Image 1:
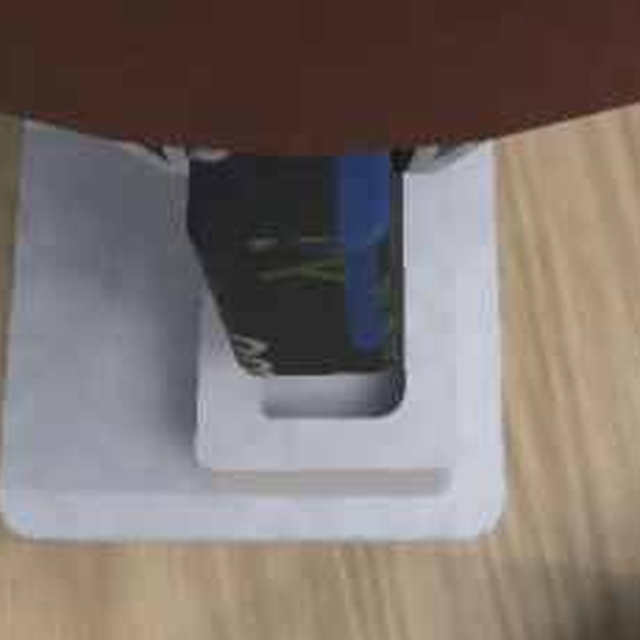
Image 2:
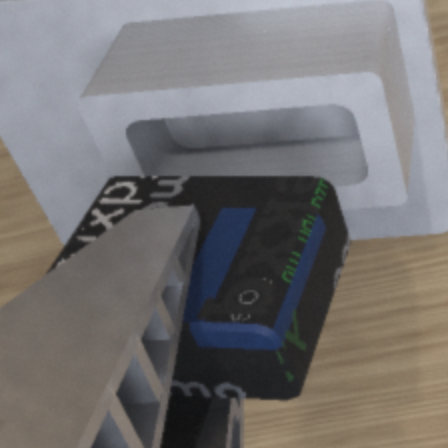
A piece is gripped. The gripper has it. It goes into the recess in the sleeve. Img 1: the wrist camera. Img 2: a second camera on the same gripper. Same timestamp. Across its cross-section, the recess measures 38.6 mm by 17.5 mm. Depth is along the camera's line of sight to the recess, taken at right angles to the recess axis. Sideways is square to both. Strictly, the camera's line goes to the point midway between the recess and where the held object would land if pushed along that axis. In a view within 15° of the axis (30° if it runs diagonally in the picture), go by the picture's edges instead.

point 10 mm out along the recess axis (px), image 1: [320, 222]
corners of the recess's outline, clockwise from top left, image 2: [119, 122], [351, 102], [371, 183], [155, 200]
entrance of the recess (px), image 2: [249, 153]
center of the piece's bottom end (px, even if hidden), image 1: [317, 209]
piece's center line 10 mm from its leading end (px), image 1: [309, 160]
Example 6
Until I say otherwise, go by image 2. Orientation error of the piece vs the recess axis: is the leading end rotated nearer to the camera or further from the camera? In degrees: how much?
4° nearer
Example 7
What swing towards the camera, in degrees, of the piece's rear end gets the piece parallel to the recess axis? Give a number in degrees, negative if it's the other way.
4
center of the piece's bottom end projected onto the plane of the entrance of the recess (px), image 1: [327, 253]
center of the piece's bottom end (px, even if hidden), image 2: [230, 211]
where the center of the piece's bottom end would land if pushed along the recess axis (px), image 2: [249, 153]
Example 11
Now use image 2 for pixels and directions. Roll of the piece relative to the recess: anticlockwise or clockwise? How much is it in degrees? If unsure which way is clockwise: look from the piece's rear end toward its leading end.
1° anticlockwise
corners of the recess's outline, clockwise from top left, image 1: [253, 100], [401, 95], [406, 418], [247, 419]
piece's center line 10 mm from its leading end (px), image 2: [207, 258]
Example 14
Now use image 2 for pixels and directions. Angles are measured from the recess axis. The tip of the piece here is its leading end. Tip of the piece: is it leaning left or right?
Right.
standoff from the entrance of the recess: 13.9 mm
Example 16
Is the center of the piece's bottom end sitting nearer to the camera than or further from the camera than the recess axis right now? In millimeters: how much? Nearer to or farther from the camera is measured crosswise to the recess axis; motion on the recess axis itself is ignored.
0.0 mm
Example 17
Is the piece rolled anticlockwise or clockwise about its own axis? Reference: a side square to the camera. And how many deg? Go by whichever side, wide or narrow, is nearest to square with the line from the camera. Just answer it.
35° anticlockwise
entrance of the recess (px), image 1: [326, 252]
